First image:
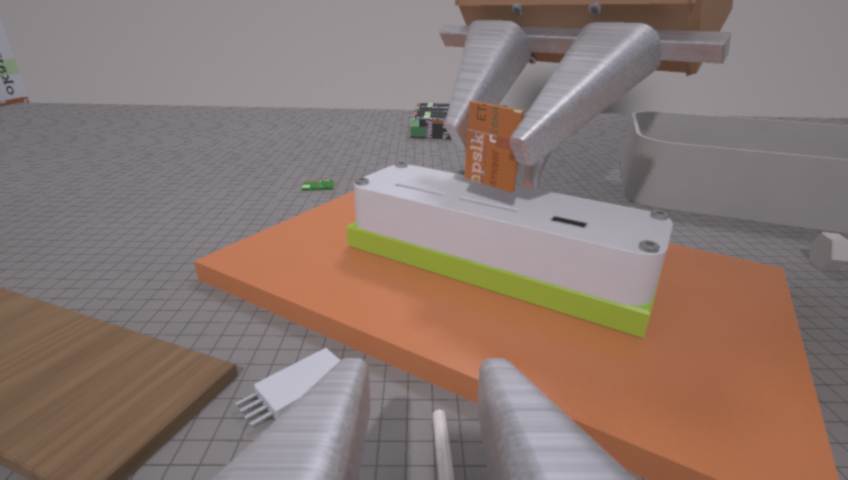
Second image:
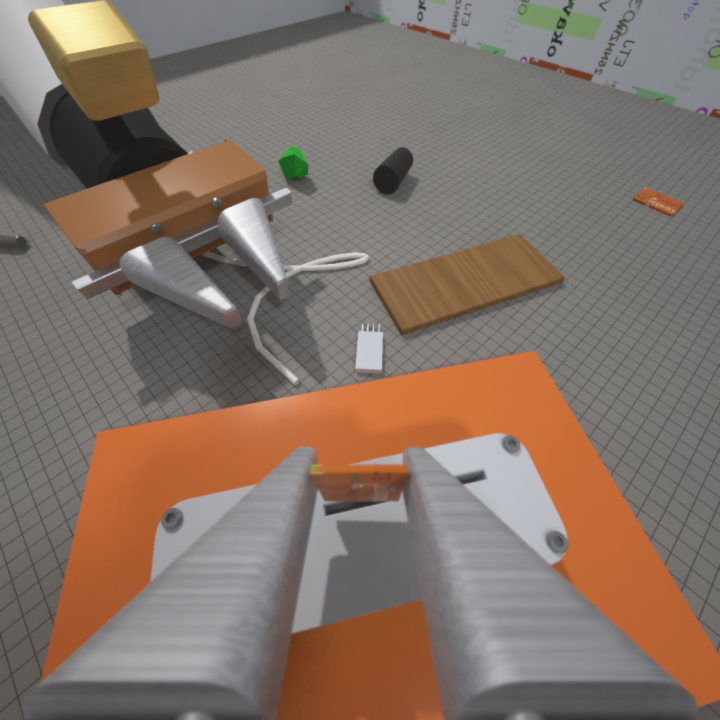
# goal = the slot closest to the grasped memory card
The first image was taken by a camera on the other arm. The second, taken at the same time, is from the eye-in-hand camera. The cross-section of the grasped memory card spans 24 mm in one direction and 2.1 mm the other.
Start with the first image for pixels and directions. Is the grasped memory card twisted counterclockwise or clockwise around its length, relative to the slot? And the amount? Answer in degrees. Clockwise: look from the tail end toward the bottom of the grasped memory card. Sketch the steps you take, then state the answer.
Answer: Across its bottom, its midline runs from (465, 177) to (513, 192)
Matched to the slot, that would run from (462, 179) to (516, 191)
So it's rolled about 12° clockwise
Answer: Clockwise, 12 degrees
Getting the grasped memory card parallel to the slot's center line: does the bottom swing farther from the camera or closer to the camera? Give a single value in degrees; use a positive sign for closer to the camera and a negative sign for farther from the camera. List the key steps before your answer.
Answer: If it were straight, the grasped memory card would be seen about 72° from end-on
It's seen about 69° from end-on
Its tail end leans 72 - 69 = 3° closer to the camera, so its bottom points farther from the camera
Answer: 3
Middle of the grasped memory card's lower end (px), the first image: (488, 184)
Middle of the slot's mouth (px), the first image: (487, 204)
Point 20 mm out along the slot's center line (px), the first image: (491, 157)
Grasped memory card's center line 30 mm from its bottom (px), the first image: (495, 111)
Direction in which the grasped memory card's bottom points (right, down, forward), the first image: [-0.02, 0.88, 0.47]
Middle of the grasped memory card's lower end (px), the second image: (361, 498)
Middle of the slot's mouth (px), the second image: (360, 502)
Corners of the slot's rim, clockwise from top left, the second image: (323, 505), (394, 489), (396, 499), (325, 516)
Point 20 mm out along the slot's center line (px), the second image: (360, 490)
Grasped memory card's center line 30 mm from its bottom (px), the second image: (359, 471)
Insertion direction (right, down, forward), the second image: [0.00, 0.54, 0.84]
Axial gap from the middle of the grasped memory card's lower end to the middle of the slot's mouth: 8.3 mm
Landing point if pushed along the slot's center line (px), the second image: (361, 502)
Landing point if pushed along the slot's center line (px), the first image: (487, 203)
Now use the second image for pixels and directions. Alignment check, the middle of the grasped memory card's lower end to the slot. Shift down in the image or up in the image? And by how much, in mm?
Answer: 0.0 mm
